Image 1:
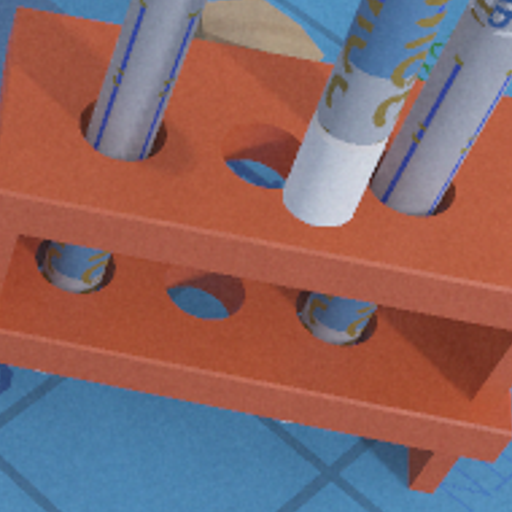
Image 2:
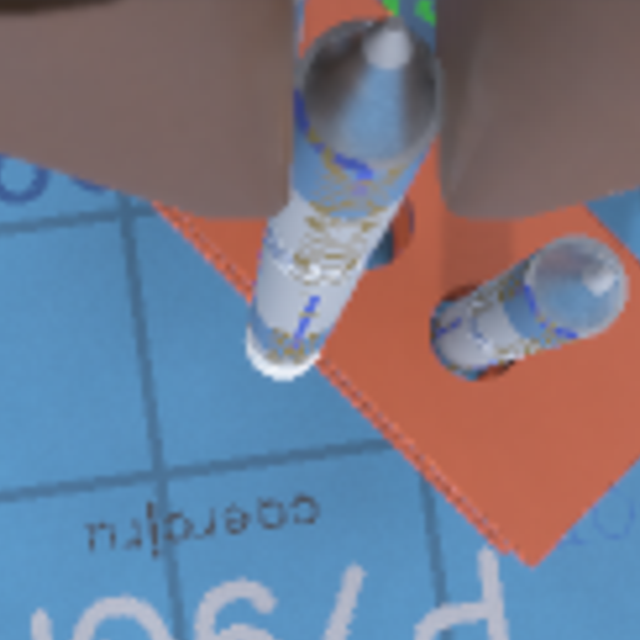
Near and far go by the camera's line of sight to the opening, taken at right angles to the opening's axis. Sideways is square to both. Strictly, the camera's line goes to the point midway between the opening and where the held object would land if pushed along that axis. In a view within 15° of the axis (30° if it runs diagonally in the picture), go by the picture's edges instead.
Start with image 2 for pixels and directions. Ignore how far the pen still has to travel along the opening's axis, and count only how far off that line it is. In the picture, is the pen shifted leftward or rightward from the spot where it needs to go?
It's shifted leftward.

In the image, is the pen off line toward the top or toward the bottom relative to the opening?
Toward the bottom

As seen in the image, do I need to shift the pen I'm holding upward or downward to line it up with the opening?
upward

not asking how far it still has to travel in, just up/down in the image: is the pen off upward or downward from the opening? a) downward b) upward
a

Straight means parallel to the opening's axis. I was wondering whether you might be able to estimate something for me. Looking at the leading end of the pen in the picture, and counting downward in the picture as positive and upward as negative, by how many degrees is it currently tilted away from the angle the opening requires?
+3°

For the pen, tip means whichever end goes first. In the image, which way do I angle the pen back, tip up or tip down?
Tip up
